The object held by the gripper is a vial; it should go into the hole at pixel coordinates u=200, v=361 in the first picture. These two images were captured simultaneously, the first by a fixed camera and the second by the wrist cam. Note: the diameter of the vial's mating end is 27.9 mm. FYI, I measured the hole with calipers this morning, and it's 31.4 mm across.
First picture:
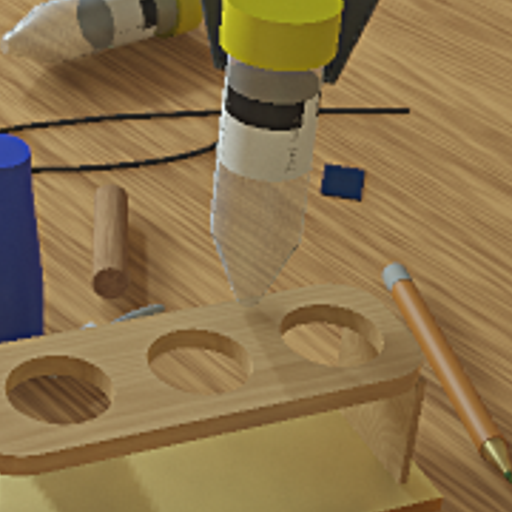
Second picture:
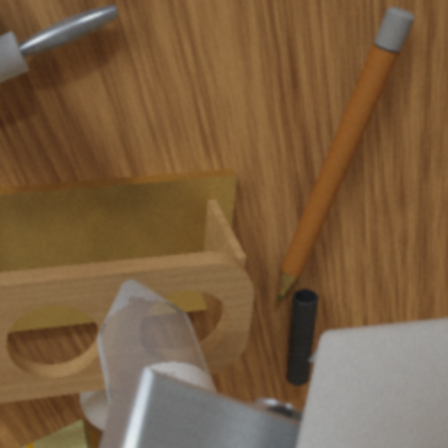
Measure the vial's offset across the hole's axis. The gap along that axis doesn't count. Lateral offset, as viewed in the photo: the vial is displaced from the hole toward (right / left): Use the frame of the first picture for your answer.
Right

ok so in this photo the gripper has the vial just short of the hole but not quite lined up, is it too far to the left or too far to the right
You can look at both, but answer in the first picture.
too far to the right

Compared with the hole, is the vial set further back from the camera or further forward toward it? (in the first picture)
Further back
